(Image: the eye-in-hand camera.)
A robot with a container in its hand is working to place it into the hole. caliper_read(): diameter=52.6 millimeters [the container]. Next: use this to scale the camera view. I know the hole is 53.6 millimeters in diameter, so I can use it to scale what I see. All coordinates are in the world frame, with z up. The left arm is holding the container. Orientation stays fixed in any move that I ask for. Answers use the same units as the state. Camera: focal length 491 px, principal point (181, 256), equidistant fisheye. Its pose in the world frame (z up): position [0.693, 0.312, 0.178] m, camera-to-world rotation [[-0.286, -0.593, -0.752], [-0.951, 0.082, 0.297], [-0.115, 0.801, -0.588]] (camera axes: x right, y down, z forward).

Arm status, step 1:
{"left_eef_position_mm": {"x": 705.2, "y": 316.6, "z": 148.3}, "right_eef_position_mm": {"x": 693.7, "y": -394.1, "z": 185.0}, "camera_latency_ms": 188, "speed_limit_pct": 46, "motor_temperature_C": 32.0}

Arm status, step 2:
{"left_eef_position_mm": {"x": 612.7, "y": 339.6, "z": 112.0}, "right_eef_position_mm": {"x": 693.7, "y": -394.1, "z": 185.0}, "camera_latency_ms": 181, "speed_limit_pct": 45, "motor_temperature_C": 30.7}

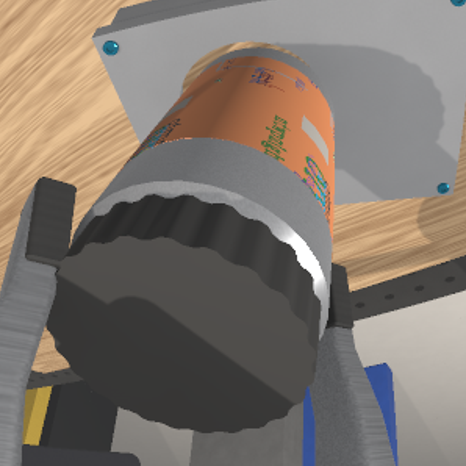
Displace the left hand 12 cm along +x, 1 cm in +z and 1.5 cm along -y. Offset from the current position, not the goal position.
{"x": 120.0, "y": -15.0, "z": 10.0}

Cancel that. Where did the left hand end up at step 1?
{"x": 705.2, "y": 316.6, "z": 148.3}

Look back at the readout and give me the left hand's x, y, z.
{"x": 612.7, "y": 339.6, "z": 112.0}
